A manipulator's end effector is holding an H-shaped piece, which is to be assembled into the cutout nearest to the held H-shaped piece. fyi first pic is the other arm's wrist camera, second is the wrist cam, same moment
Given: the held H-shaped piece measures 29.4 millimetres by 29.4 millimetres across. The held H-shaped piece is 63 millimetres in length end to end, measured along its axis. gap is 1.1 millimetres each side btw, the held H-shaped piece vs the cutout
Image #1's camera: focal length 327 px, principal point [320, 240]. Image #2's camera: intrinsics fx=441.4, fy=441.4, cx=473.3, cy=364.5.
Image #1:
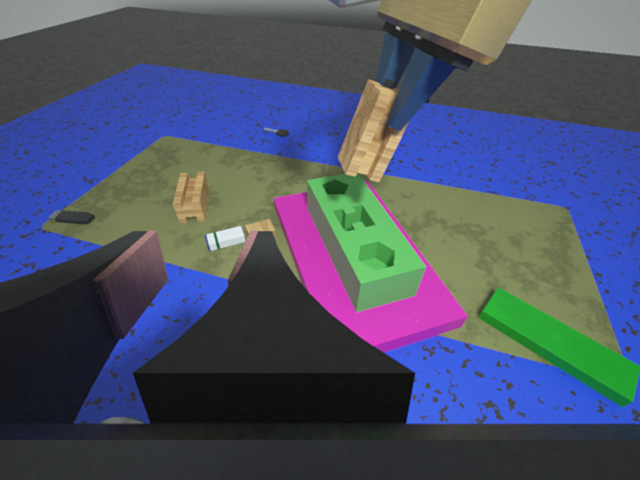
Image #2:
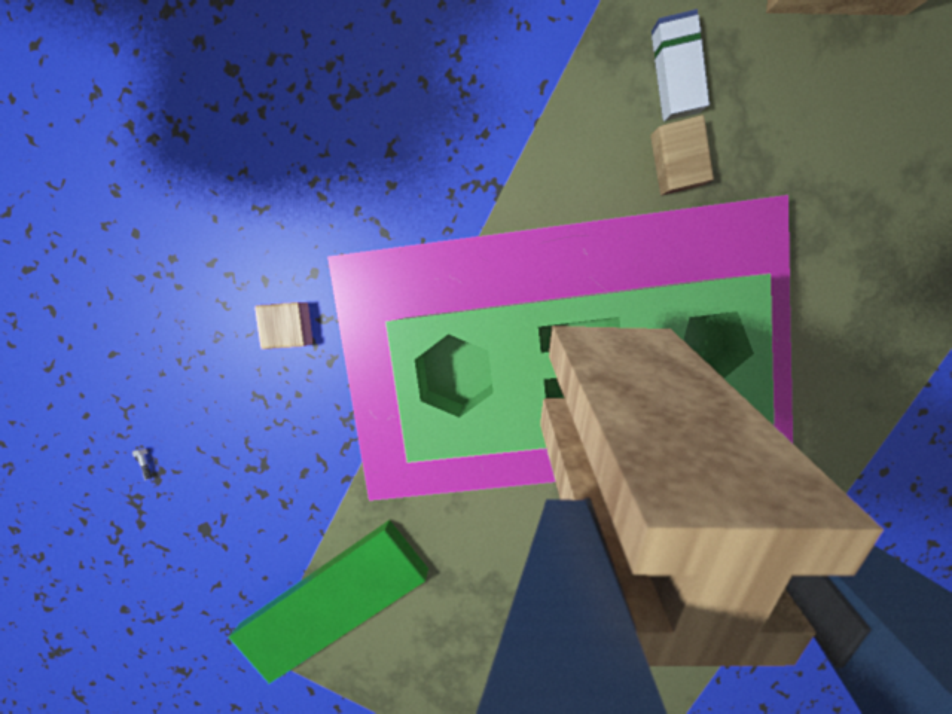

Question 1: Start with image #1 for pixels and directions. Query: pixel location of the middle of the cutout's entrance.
[353, 217]

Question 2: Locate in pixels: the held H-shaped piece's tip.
[357, 169]

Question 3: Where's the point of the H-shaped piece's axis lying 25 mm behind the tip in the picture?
[370, 141]

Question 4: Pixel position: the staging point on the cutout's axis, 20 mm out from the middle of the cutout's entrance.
[355, 201]

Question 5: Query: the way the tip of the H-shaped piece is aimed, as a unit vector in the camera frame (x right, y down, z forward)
[-0.32, 0.75, 0.57]

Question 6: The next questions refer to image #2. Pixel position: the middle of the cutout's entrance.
[582, 361]

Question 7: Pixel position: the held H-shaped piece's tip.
[601, 379]

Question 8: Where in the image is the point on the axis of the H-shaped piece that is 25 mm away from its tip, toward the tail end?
[634, 437]

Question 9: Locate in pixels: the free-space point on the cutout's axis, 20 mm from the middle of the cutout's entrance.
[593, 369]

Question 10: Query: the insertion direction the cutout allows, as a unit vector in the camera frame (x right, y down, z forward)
[0.04, -0.15, 0.99]

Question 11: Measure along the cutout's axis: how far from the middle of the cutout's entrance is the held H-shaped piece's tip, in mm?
59 mm

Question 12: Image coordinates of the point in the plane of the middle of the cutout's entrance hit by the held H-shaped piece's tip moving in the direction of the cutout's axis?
[565, 352]

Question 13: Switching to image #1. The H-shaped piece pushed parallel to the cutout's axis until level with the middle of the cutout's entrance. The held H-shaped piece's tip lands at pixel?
[351, 222]

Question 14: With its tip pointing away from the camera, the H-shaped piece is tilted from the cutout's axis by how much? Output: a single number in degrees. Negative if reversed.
-10

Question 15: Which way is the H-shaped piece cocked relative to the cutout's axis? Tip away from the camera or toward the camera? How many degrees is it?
10 degrees toward

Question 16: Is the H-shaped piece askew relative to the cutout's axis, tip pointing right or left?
Left

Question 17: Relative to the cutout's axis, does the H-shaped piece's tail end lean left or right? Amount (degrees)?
17 degrees right

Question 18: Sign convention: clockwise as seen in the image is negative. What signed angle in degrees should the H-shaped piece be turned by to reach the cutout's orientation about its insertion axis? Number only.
9

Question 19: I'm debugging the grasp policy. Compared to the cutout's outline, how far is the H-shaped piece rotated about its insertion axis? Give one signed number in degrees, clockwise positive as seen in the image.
9°

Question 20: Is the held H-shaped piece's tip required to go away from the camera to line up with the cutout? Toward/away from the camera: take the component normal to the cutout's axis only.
Yes
